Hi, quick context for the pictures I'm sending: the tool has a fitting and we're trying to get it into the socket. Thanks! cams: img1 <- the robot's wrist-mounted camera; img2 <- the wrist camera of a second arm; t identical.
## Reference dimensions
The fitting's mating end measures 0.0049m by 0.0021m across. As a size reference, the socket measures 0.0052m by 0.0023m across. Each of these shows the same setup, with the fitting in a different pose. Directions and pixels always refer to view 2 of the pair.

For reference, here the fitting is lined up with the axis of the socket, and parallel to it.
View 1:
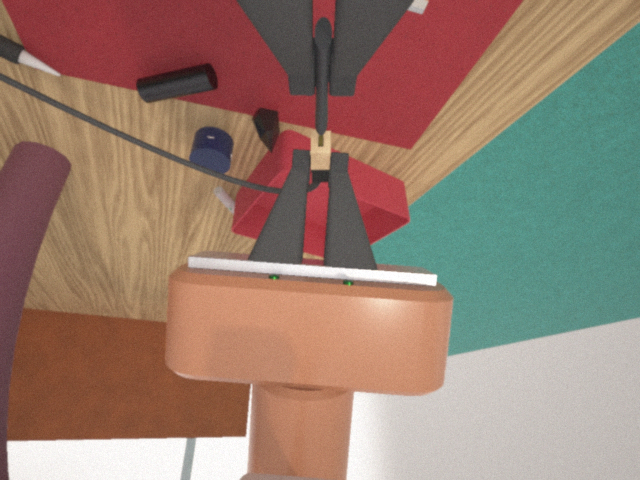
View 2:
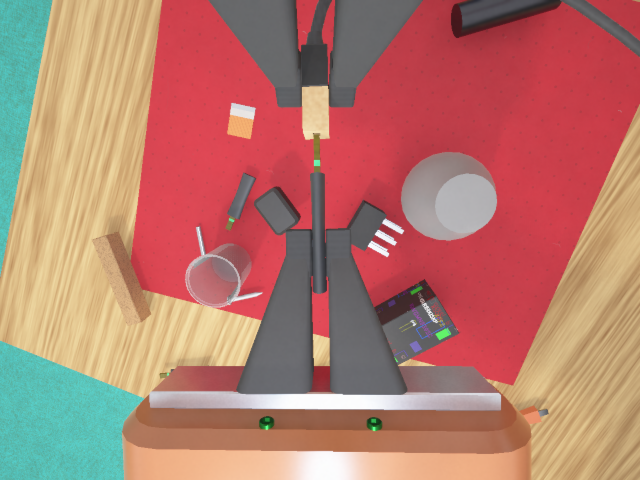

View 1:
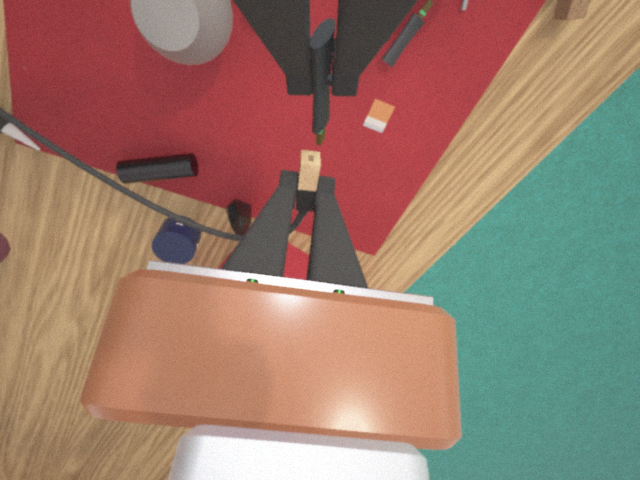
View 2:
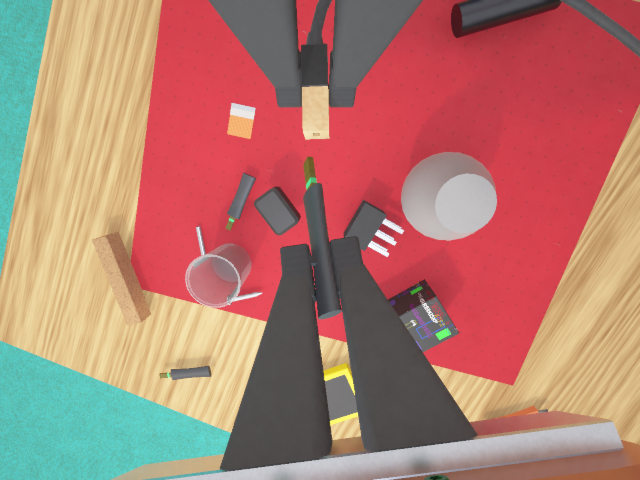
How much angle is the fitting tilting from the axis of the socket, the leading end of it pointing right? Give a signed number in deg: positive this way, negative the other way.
-6

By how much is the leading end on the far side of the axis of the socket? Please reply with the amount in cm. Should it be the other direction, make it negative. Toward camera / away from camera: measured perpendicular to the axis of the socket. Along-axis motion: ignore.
0.08
